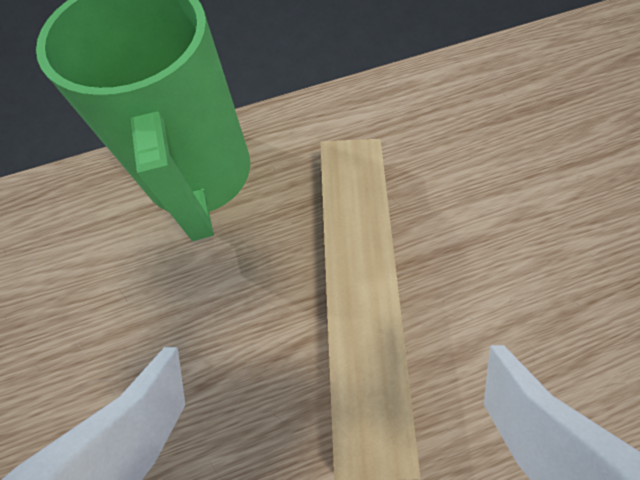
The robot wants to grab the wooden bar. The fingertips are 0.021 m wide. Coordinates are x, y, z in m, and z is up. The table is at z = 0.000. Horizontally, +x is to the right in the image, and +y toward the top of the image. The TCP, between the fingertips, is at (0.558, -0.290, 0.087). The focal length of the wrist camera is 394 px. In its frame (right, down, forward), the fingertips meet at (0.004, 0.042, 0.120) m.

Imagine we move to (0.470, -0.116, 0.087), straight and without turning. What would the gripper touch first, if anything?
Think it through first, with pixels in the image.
Path of the gripper's tip: (332, 376) to (149, 2)
Height above the table: 0.087 m to 0.087 m
After 0.108 m, a finger hits the mug at (93, 104).
Answer: The mug

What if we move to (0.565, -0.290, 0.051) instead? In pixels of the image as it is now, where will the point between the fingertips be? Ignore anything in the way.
(351, 385)

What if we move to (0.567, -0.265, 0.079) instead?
(355, 302)

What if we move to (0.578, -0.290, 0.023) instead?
(376, 389)

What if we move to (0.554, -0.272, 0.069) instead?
(319, 326)

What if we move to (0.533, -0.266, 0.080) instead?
(258, 305)

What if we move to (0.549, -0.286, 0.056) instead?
(309, 372)

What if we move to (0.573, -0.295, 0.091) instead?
(383, 390)

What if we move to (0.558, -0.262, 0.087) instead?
(331, 287)
